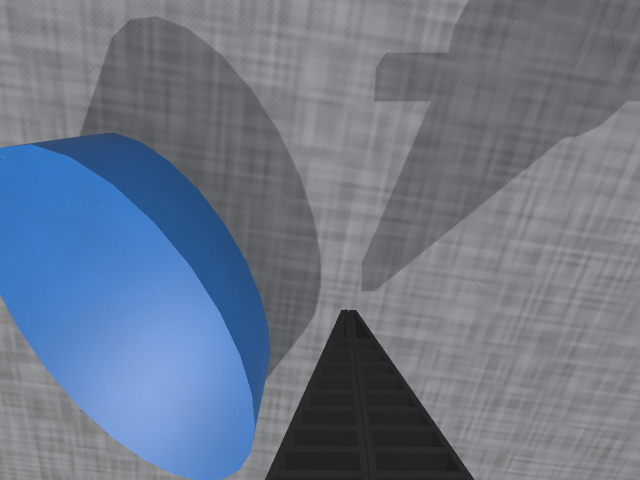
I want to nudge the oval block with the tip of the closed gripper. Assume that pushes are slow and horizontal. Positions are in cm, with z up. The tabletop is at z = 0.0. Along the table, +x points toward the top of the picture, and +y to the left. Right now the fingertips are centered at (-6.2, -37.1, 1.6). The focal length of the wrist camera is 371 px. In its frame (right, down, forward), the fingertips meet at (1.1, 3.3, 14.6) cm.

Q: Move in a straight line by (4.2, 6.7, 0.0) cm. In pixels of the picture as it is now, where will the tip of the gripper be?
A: (163, 222)

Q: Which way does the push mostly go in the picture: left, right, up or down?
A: left

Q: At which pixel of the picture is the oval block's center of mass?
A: (157, 309)

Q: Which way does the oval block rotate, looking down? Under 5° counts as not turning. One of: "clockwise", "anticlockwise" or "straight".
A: anticlockwise

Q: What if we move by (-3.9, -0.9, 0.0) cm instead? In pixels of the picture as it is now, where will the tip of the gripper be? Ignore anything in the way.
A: (367, 403)

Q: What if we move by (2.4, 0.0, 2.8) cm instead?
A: (356, 308)
